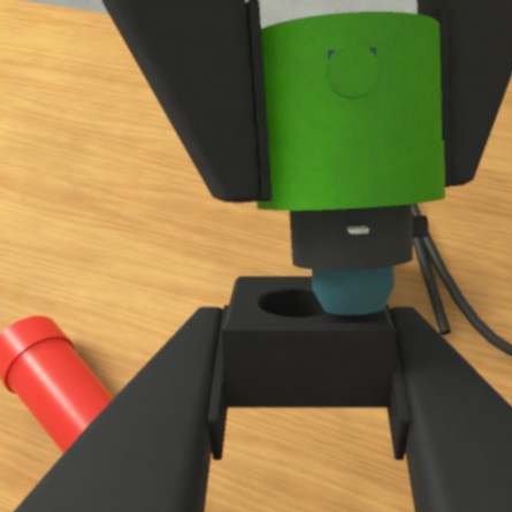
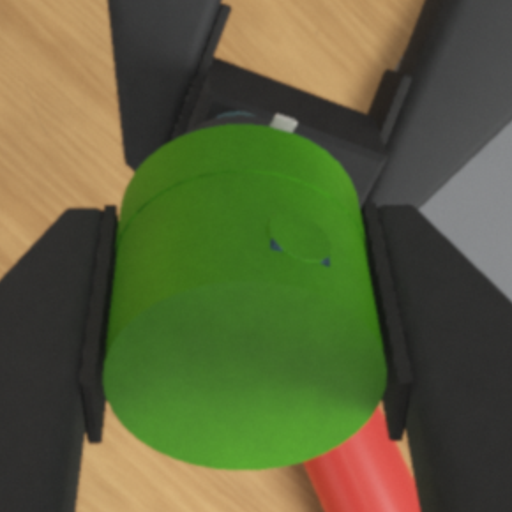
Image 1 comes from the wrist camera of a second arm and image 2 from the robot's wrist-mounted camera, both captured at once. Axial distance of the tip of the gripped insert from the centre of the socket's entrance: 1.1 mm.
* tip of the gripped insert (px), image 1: (354, 308)
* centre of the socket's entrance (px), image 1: (298, 301)
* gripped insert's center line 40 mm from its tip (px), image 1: (344, 75)
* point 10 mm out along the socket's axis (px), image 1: (298, 250)
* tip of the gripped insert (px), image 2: (236, 141)
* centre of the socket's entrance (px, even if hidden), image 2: (280, 191)
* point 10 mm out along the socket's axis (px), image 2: (285, 224)
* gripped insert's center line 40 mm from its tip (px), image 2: (243, 341)
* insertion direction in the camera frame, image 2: [-0.01, -0.44, 0.90]
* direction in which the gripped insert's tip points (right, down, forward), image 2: [0.00, -0.58, 0.81]
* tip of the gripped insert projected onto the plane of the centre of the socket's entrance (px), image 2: (236, 137)
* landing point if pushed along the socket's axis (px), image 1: (354, 313)

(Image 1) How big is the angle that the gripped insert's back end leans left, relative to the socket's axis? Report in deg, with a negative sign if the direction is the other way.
+3.8

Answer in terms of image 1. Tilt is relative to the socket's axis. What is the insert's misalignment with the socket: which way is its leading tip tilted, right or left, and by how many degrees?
Right, 3.8 degrees

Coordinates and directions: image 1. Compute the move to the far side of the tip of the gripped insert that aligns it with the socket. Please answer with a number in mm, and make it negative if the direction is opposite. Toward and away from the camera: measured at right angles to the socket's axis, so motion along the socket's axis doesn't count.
+5.4

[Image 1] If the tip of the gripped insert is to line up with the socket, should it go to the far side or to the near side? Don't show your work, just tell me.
far side

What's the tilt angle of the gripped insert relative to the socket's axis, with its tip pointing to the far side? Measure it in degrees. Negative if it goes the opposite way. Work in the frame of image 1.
-9.2

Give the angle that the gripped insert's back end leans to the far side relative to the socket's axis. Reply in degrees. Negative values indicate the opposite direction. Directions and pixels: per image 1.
+9.2
